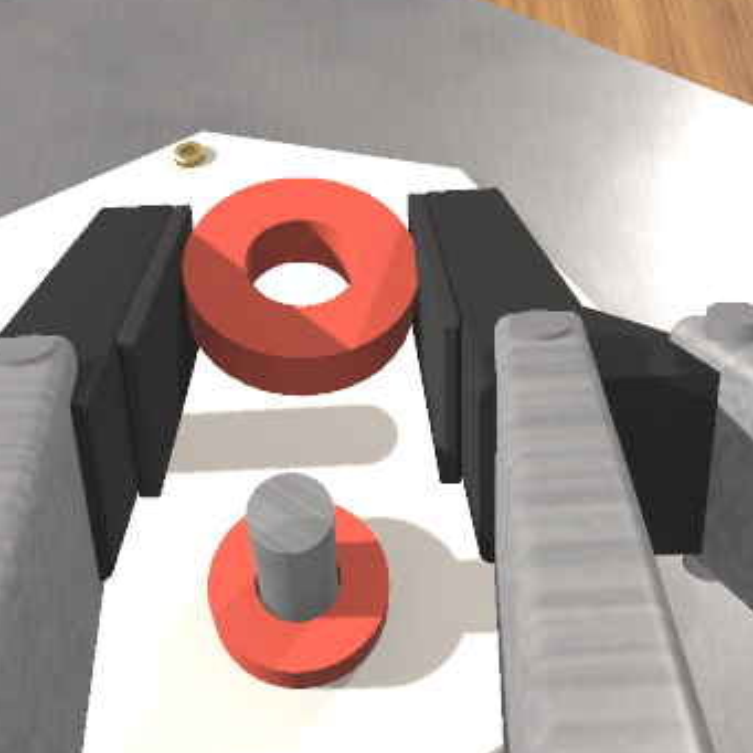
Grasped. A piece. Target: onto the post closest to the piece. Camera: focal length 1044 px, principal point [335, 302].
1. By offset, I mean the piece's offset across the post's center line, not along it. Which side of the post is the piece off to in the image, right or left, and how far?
Right, 4 mm
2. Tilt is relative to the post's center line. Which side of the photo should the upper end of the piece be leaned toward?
The left.
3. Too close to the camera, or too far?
Too far.
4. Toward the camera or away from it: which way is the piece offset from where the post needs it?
Away
